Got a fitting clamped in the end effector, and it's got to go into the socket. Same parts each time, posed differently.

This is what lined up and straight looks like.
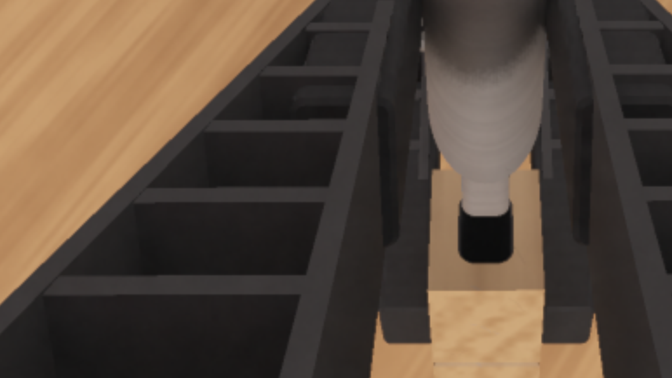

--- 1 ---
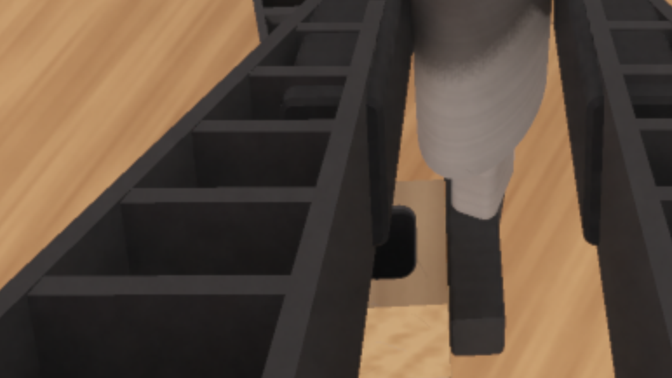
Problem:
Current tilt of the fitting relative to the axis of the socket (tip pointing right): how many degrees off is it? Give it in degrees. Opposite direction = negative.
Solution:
-1

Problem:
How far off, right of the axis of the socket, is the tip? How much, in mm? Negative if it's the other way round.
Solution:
14

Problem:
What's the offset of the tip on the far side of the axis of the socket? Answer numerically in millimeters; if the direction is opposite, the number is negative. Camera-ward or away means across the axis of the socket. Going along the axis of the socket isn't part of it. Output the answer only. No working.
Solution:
2
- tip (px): [483, 187]

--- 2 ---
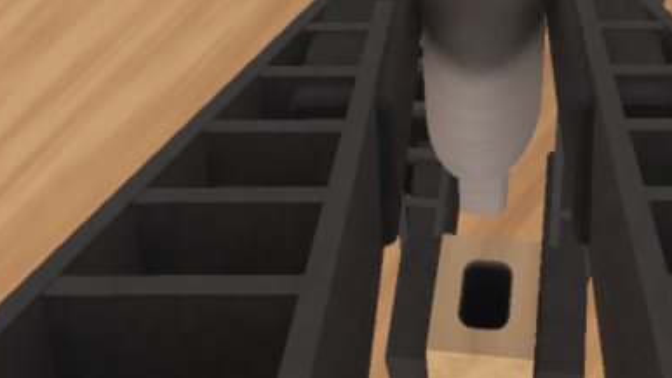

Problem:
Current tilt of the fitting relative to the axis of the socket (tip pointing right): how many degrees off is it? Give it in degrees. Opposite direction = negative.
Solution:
0

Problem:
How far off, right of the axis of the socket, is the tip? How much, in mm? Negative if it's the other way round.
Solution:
0

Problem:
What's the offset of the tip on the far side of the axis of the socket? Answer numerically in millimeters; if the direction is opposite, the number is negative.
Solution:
0
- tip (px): [485, 185]

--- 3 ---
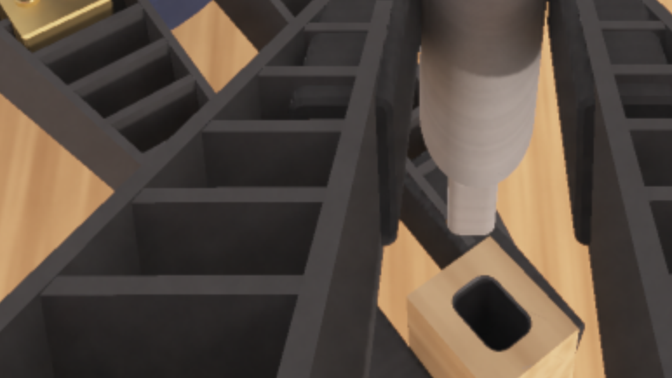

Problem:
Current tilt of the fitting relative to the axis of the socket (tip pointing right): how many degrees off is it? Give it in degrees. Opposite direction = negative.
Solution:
-2

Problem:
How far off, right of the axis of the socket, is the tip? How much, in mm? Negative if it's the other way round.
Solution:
-3

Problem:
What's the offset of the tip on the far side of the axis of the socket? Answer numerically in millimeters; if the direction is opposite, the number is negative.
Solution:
4
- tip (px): [470, 205]

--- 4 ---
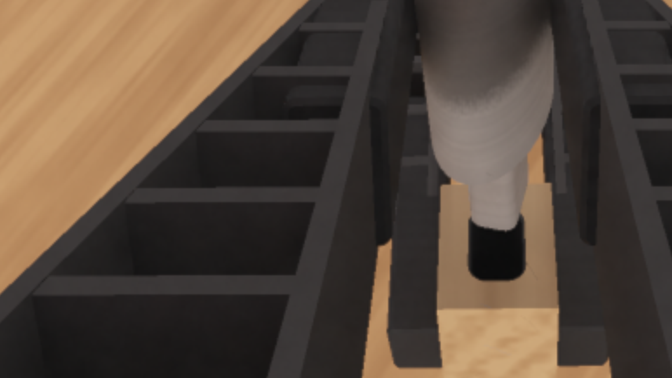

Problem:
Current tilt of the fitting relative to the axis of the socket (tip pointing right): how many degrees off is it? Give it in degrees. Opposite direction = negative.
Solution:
1

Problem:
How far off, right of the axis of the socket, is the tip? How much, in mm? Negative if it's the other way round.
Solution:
1

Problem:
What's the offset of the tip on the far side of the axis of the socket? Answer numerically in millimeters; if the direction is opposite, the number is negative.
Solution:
2
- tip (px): [500, 199]

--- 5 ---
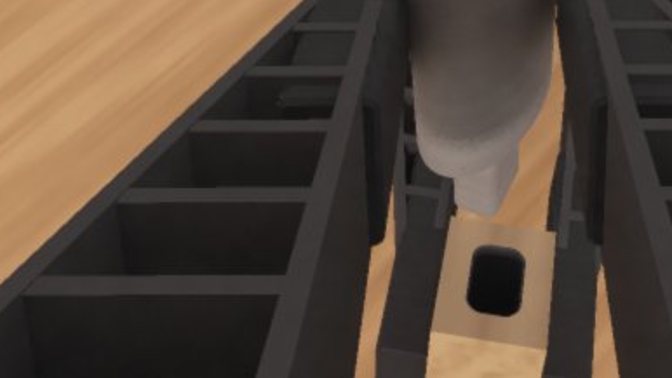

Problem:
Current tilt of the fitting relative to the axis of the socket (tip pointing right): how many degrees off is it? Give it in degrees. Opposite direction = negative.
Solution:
5

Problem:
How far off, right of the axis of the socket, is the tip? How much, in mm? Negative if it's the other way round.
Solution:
-3

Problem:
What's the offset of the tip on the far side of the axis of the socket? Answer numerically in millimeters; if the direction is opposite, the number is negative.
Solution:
3
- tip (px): [486, 185]

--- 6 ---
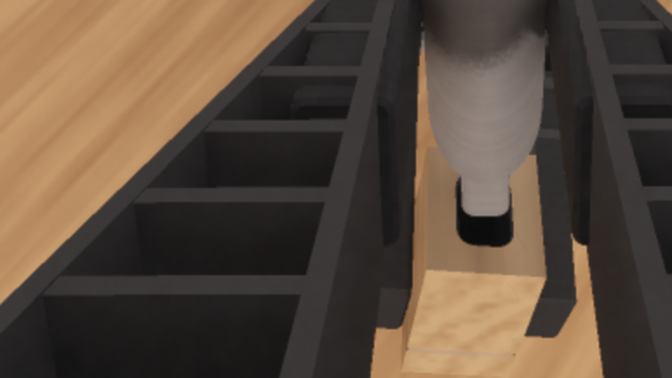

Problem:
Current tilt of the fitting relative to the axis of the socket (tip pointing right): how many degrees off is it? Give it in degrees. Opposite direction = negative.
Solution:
9

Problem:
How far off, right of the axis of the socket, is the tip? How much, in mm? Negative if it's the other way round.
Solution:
-1

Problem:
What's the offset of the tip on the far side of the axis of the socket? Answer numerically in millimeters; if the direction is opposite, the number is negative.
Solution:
2
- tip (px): [485, 185]

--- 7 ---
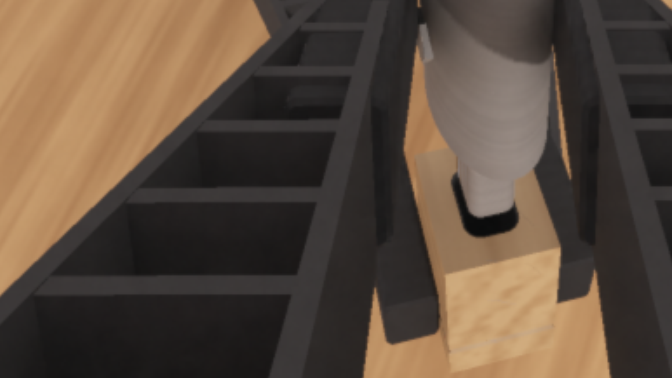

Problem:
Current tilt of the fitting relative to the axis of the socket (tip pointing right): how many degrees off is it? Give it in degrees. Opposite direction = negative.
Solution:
0

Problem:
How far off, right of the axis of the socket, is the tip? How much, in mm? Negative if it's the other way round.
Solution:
0

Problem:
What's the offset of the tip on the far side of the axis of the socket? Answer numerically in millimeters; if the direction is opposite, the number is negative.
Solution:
0
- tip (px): [484, 185]
